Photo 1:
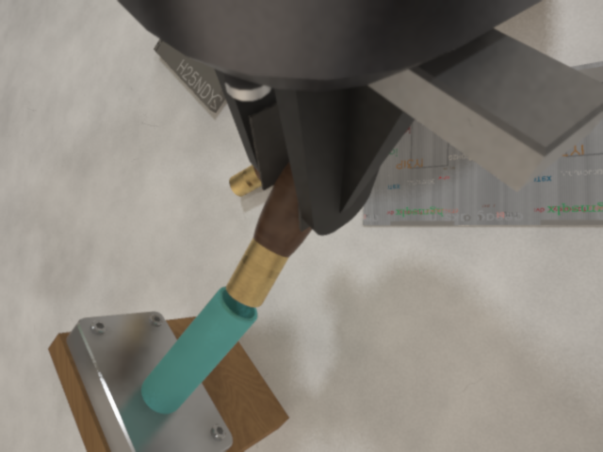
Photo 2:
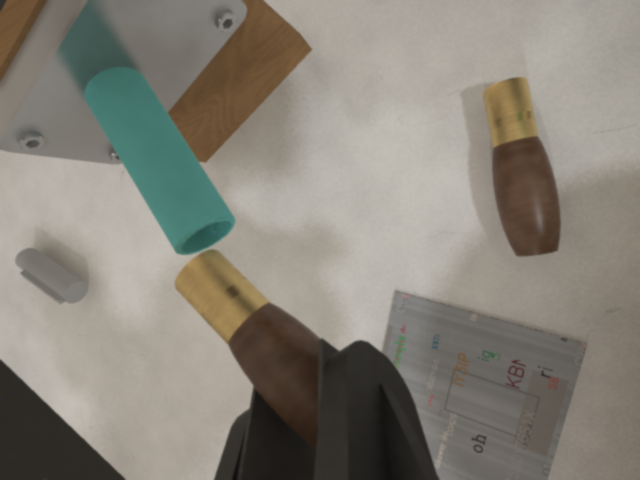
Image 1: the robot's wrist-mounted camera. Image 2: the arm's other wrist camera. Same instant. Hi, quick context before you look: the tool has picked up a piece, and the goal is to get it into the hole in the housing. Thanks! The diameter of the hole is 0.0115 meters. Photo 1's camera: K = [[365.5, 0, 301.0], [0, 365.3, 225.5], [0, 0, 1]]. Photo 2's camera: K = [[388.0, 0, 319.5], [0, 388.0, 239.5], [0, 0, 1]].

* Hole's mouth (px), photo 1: (238, 303)
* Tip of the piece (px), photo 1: (243, 296)
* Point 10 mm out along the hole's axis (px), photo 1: (259, 278)
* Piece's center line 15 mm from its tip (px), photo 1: (270, 248)
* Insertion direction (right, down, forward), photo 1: [-0.63, 0.74, 0.25]
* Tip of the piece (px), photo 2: (197, 269)
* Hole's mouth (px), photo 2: (207, 237)
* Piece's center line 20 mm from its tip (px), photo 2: (266, 340)
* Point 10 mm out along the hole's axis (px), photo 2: (231, 276)
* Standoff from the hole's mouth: 5.8 mm
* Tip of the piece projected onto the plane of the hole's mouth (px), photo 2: (182, 245)
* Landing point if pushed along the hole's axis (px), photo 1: (231, 310)

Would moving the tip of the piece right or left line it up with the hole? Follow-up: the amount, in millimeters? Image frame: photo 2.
5.0 mm right

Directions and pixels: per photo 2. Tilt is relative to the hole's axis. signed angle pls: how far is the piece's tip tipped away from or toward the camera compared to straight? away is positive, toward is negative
+6°

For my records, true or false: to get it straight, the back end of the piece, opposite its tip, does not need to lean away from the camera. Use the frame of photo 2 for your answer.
False

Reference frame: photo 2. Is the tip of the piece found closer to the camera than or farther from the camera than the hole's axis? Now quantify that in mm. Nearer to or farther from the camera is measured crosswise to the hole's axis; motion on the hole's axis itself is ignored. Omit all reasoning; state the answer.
2.7 mm closer

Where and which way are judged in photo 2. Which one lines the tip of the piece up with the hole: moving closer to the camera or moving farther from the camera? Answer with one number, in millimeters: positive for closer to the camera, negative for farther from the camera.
-2.7

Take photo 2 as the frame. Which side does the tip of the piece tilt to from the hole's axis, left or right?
Left

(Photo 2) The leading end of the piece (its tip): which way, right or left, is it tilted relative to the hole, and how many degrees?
Left, 12°

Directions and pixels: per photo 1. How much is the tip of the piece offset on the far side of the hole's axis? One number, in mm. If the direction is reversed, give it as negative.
-5.7
